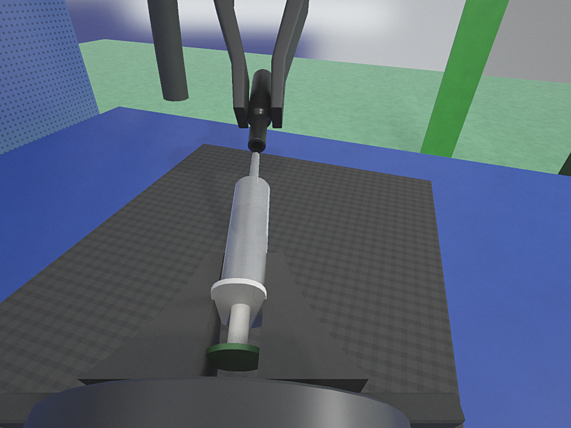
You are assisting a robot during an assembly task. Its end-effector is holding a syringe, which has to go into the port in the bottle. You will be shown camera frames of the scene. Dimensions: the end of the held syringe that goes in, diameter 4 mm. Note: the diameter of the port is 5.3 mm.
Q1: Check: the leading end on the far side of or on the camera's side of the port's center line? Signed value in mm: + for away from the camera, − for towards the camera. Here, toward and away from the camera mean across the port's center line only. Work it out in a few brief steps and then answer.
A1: Leading end at (255, 155), port at (256, 146)
Gap along the axis ≈ 6.9 mm
Pushed straight in, it lands at (256, 146)
Its miss has a component of 0.0 px away from the camera
Scale that way ≈ 1.77 px/mm
Offset = 0.0 / 1.77 = 0.0 mm
=> 0.0
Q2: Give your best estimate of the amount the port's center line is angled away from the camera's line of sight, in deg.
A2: 35°
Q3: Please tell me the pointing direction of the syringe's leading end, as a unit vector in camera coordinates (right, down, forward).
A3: [0.00, -0.73, 0.69]
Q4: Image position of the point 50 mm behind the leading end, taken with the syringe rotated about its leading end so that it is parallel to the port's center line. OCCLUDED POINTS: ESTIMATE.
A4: (247, 241)
